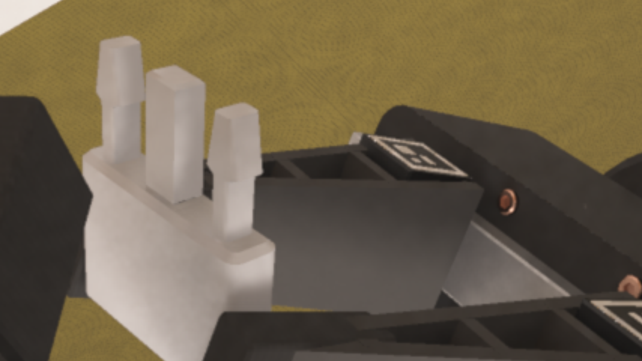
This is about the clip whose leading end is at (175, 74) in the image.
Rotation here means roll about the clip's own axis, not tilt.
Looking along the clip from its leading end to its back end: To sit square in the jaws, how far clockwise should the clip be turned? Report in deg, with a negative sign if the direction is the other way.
+10
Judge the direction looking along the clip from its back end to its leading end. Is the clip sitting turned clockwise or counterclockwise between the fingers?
clockwise
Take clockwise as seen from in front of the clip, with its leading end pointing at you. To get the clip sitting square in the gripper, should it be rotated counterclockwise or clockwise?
clockwise
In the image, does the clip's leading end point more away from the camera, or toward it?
toward
